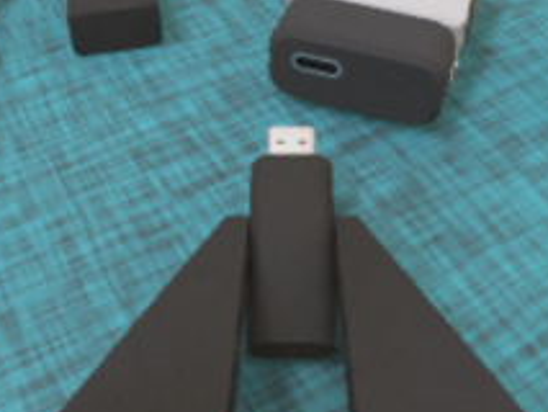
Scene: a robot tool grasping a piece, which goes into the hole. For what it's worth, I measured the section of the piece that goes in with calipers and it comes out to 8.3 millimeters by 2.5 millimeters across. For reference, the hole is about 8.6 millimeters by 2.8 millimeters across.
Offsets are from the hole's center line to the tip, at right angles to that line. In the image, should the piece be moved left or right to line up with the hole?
Left

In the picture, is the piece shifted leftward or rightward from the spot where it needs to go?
It's shifted rightward.

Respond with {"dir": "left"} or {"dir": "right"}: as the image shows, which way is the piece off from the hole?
{"dir": "right"}

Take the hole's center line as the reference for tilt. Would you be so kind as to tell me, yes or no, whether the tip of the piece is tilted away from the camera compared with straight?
No

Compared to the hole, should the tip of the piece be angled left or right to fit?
Right.

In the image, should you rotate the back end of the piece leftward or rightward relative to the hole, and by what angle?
Leftward, 20°
